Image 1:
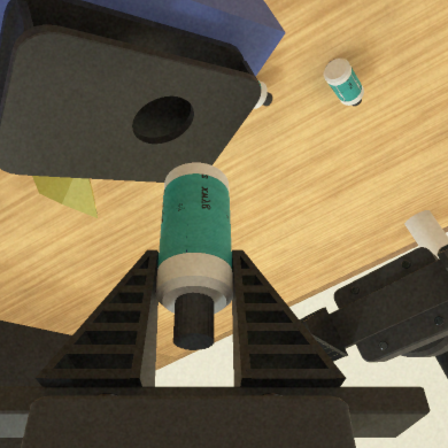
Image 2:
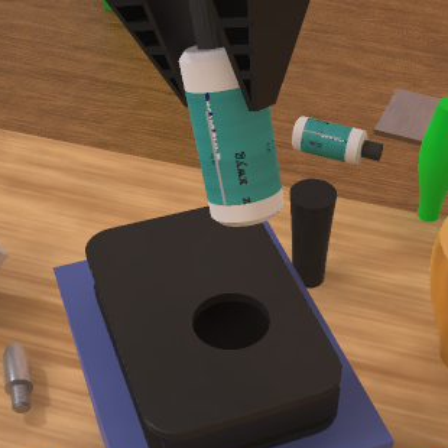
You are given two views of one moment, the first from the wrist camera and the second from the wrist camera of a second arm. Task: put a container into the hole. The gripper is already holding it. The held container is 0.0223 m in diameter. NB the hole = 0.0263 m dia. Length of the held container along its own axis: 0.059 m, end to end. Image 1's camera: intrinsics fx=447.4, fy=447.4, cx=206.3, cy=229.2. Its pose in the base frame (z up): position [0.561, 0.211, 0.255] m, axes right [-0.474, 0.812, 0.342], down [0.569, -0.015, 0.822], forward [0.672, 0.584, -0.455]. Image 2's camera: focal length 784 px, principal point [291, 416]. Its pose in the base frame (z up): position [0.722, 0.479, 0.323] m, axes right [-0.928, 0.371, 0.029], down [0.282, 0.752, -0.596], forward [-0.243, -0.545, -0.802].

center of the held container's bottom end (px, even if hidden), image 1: [196, 181]
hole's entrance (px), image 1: [163, 121]
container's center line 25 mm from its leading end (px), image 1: [195, 239]
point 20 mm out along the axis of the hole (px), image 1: [179, 158]
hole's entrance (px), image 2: [231, 320]
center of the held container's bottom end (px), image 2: [248, 215]
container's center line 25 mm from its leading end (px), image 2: [233, 130]
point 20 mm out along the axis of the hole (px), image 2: [229, 276]
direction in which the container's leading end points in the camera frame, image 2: [0.14, 0.82, 0.55]
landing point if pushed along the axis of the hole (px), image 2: [250, 306]
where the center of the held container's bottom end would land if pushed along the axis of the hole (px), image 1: [163, 104]
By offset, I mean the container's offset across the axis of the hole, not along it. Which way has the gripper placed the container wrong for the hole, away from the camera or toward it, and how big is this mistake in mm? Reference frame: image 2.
Away from the camera, 6.4 mm.
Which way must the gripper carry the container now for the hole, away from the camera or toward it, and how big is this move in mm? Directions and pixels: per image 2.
Toward the camera, 6.4 mm.
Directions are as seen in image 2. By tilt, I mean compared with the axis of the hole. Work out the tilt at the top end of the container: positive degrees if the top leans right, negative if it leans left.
-9°
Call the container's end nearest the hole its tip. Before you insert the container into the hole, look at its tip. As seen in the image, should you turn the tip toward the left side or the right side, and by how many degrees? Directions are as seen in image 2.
The left side, 9 degrees
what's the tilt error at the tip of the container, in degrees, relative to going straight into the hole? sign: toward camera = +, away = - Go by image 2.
+20°
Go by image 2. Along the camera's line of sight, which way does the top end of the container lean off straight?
Away from the camera
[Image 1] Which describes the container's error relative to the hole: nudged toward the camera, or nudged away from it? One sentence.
It's nudged toward the camera.
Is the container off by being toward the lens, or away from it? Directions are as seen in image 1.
Toward the lens, 8.9 mm.
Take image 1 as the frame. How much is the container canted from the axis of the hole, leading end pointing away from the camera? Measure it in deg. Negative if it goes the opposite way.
13
